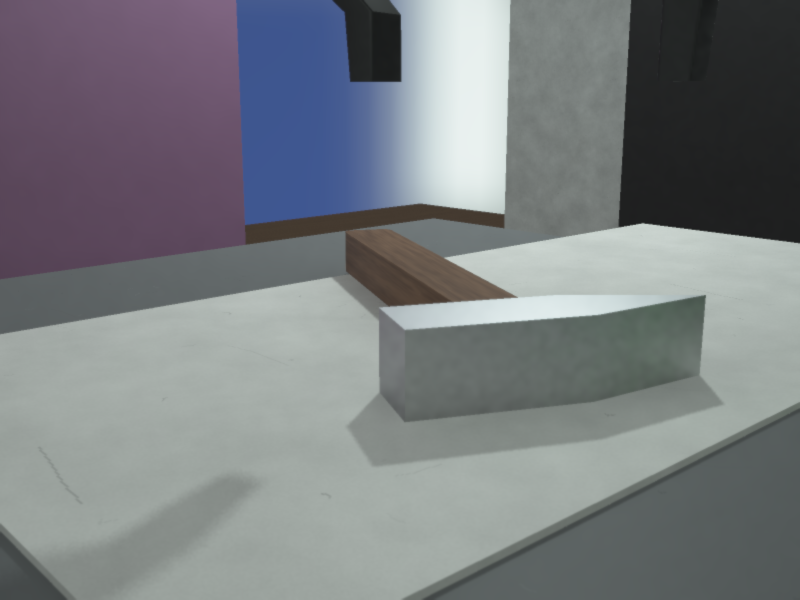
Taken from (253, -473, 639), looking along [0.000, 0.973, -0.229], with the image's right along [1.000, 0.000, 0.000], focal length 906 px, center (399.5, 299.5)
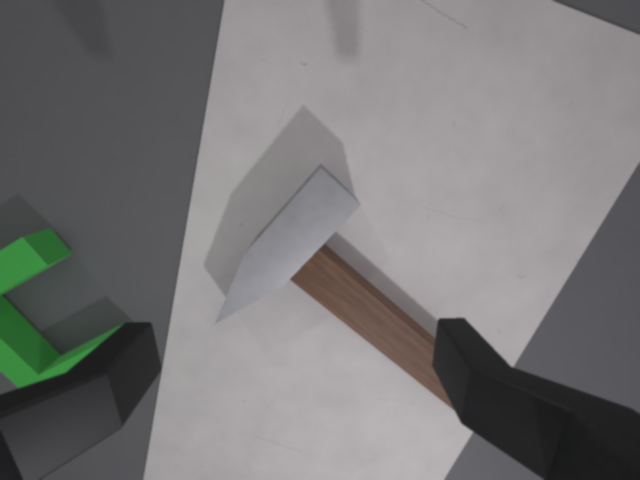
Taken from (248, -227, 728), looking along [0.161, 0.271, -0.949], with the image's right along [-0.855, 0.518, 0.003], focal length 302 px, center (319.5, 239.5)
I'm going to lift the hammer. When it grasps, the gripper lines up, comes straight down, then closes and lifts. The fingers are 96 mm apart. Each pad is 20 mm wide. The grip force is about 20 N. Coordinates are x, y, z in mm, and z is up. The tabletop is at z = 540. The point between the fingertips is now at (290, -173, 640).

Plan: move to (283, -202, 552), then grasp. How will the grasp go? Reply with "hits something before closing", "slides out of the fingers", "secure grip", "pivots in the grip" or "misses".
pivots in the grip

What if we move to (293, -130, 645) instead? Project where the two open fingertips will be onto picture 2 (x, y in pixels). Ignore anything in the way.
(221, 442) and (479, 439)

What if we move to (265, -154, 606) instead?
(264, 306) and (474, 303)

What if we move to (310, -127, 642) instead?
(193, 456) and (437, 453)

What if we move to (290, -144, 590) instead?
(242, 324) and (423, 322)
